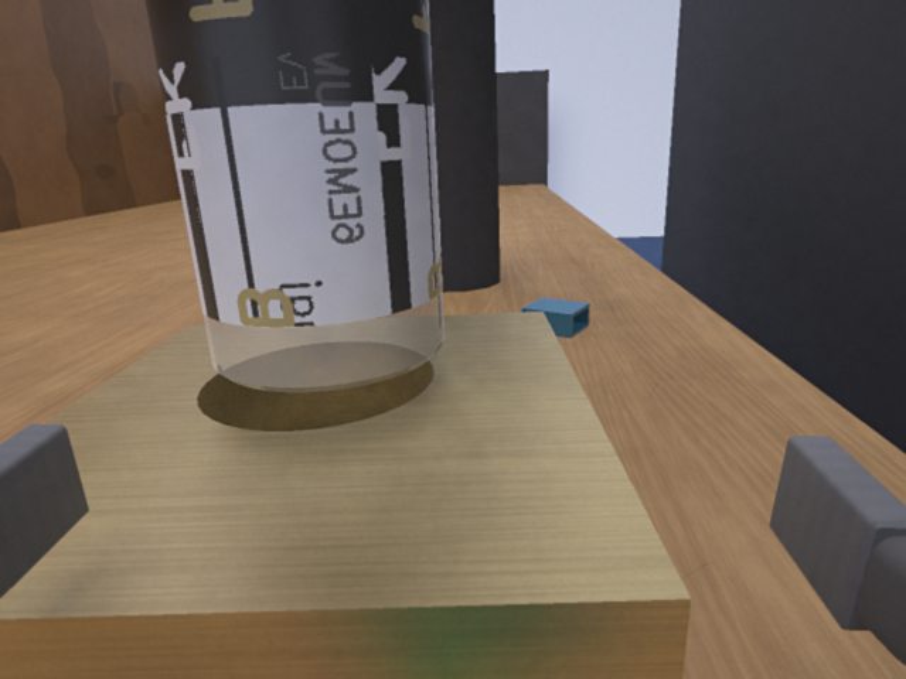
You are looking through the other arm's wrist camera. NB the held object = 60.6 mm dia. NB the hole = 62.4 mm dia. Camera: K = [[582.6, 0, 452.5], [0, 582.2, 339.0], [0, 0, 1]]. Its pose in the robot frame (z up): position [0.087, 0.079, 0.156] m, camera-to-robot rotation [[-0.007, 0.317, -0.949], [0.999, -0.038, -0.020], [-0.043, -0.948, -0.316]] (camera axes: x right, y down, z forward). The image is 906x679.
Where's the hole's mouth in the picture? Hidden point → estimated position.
[320, 378]
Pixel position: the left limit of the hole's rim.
[198, 393]
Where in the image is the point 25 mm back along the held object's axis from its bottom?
[322, 258]
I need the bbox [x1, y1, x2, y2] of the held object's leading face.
[222, 319, 437, 392]
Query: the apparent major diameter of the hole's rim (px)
239
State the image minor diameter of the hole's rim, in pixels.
85
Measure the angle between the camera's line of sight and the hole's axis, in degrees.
69
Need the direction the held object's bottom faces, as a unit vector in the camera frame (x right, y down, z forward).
[0.04, 0.95, 0.32]
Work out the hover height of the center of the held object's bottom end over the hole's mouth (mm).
8
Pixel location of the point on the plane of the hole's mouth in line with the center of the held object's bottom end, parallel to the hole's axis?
[336, 376]
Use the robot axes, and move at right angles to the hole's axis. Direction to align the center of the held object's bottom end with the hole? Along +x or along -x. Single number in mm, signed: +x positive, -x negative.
1
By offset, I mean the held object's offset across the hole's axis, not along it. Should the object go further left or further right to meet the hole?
left
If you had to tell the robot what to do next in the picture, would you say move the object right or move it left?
I'd say move it left.
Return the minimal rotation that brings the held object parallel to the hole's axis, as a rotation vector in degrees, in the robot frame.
[0, 0, 0]
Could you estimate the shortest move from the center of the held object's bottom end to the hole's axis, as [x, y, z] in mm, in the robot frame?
[1.0, -4.2, 0.0]
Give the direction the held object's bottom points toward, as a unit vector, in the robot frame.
[0.00, 0.00, -1.00]
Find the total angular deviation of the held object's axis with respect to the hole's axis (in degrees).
0
